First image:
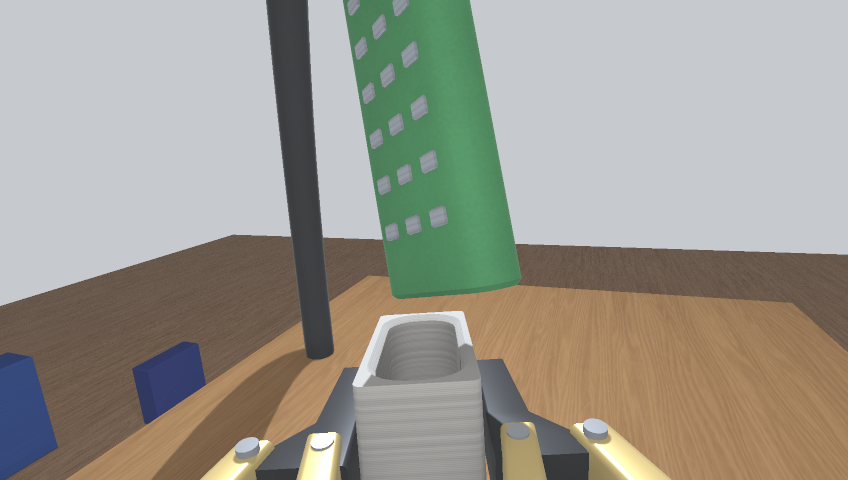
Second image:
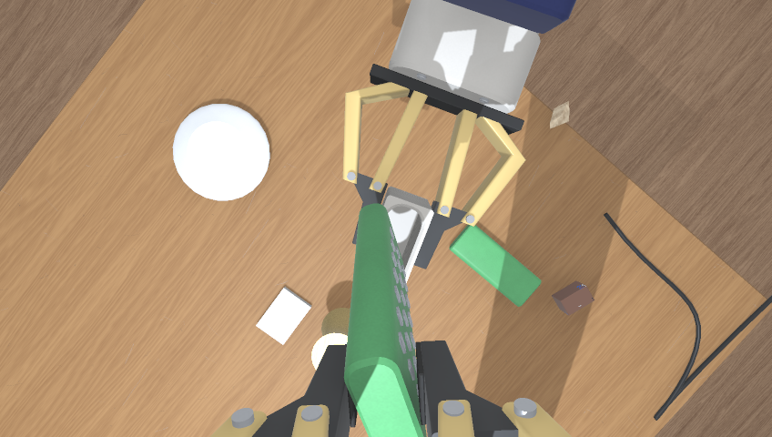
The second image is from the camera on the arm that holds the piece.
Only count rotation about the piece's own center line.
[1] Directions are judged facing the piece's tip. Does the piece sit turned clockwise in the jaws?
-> Yes
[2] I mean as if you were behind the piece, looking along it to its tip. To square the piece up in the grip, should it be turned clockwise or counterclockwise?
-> Clockwise
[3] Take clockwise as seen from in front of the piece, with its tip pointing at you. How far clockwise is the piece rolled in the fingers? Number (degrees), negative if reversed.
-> 13
